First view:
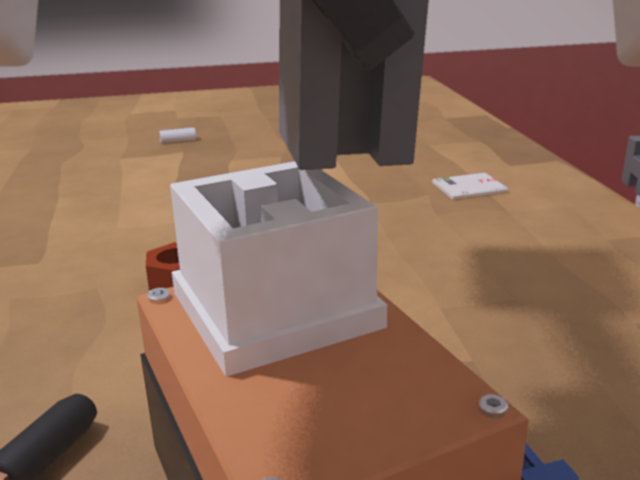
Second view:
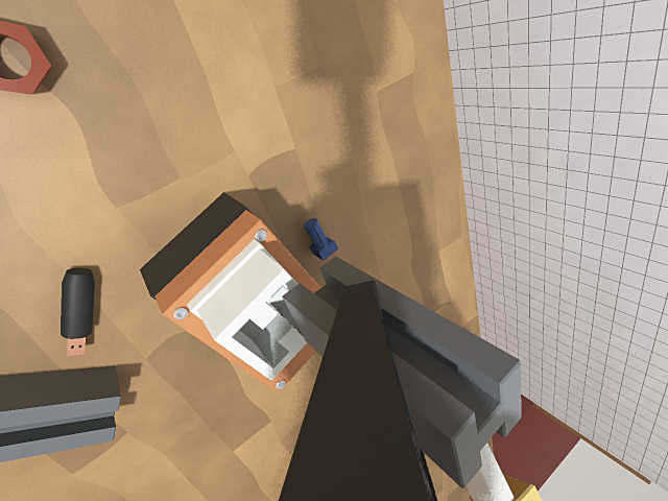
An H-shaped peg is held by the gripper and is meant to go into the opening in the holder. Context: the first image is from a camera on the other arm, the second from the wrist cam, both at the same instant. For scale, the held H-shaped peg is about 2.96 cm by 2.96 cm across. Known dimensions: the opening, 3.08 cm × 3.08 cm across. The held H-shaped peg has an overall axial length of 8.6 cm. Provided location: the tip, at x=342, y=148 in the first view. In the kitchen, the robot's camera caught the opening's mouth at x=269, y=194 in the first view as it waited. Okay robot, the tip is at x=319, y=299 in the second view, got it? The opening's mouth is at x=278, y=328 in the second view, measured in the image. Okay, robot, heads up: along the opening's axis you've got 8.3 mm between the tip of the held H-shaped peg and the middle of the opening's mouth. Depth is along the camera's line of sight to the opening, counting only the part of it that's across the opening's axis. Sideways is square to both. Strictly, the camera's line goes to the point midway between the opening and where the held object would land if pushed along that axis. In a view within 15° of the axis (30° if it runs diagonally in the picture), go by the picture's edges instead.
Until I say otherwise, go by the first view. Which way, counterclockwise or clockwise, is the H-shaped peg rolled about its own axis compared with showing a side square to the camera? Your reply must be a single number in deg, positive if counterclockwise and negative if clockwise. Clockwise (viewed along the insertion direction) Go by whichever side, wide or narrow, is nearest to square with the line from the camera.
+15
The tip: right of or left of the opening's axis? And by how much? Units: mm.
Right, 20 mm
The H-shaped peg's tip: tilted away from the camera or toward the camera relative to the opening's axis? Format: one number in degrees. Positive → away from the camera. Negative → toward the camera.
+1
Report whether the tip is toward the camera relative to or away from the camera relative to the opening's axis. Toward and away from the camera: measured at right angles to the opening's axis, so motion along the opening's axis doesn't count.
Away
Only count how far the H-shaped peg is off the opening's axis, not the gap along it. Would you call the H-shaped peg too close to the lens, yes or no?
No
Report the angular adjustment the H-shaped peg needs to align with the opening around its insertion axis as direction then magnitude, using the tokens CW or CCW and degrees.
CCW 14
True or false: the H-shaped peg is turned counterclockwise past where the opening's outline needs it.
False
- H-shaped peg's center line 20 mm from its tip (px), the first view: x=346, y=74
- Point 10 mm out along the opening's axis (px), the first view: x=267, y=157
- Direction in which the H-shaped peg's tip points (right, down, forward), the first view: [-0.03, 0.90, 0.43]
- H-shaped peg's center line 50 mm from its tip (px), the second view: x=400, y=359
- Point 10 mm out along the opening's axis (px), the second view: x=288, y=339
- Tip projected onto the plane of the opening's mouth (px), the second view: x=310, y=291
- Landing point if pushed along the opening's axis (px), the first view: x=342, y=178
